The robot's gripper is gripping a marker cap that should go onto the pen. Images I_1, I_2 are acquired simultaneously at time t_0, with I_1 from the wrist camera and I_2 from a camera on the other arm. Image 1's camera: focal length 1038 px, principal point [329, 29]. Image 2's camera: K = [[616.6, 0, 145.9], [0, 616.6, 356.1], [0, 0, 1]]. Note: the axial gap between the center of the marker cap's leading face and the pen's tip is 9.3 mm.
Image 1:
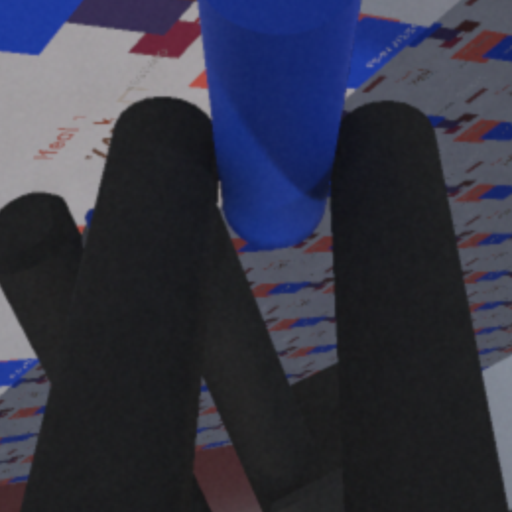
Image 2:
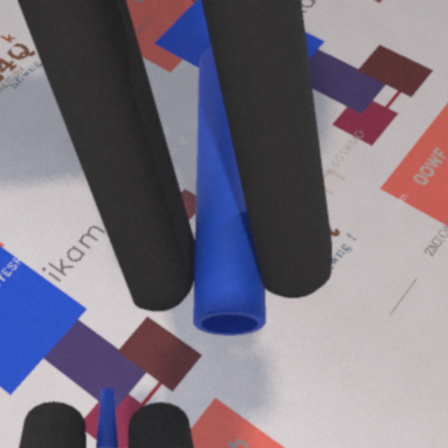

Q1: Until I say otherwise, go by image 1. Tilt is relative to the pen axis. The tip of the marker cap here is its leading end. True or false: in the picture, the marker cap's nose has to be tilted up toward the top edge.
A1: True

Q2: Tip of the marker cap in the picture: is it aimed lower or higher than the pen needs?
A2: lower

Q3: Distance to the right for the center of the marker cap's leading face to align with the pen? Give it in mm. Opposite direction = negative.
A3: -22

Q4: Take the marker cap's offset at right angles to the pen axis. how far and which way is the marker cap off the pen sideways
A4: 22 mm right
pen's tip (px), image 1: [94, 217]
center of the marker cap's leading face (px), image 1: [274, 198]
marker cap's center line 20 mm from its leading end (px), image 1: [275, 132]
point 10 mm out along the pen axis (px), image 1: [78, 196]
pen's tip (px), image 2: [107, 389]
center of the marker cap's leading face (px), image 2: [229, 324]
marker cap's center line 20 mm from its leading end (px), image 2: [229, 215]
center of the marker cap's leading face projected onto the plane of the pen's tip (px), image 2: [231, 380]
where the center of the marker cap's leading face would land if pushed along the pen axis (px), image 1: [275, 217]
